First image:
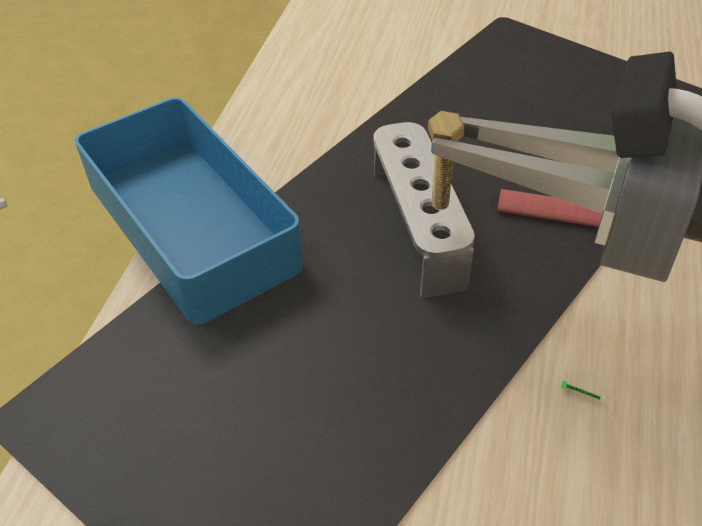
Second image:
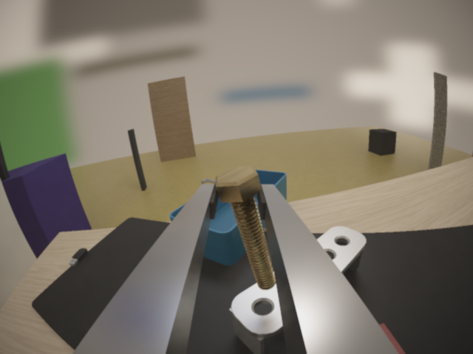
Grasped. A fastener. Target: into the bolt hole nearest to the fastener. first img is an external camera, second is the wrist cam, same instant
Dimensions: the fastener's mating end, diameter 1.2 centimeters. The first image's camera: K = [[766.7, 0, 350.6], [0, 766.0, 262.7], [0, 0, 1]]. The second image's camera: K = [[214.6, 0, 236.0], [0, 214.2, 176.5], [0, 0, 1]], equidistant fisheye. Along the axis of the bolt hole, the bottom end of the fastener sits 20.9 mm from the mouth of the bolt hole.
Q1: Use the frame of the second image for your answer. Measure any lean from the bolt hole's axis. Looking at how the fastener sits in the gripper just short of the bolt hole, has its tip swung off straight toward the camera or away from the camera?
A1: Its tip has swung 2° away from the camera.

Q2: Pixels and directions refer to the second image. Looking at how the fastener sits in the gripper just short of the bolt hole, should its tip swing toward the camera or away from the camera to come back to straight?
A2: Its tip should swing 2° toward the camera.

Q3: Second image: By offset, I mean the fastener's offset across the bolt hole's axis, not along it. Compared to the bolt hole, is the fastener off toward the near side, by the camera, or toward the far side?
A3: Toward the far side, 3.8 mm.

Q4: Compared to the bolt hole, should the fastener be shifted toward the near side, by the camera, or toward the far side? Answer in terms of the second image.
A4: Toward the near side, 3.8 mm.

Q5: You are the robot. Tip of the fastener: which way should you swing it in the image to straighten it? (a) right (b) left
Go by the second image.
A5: b

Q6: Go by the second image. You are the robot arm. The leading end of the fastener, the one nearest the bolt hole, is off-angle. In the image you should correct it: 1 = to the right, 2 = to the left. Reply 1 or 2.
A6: 2

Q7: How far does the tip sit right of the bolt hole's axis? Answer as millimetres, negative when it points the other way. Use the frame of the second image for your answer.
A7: 3.1

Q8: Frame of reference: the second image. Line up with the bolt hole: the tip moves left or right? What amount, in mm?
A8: 3.1 mm left
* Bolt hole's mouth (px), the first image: [441, 230]
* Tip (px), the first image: [440, 203]
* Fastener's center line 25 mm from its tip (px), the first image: [442, 179]
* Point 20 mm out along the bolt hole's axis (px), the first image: [443, 209]
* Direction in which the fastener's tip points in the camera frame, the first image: [0.05, 0.56, 0.83]
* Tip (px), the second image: [266, 283]
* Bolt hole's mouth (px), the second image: [262, 306]
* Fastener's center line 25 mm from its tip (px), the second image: [259, 257]
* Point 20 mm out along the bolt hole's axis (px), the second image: [262, 289]
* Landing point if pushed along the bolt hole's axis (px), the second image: [267, 301]
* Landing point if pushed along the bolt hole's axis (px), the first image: [438, 226]
